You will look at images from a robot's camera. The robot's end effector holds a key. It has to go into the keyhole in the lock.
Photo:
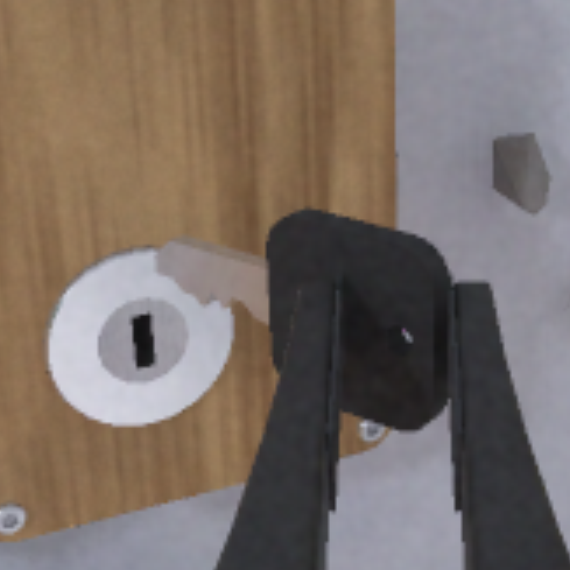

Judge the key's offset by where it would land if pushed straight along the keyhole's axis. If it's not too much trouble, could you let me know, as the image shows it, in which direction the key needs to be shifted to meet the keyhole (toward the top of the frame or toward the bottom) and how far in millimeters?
Toward the bottom of the frame, 20.3 mm

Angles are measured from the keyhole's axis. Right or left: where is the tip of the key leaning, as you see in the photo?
left

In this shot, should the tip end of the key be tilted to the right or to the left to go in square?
It should be tilted to the right.
